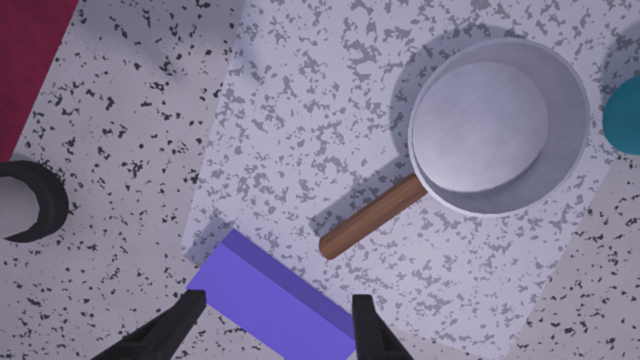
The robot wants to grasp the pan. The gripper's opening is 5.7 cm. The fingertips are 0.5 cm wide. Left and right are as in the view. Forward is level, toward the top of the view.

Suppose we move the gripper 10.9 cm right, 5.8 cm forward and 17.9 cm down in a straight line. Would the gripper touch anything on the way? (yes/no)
no
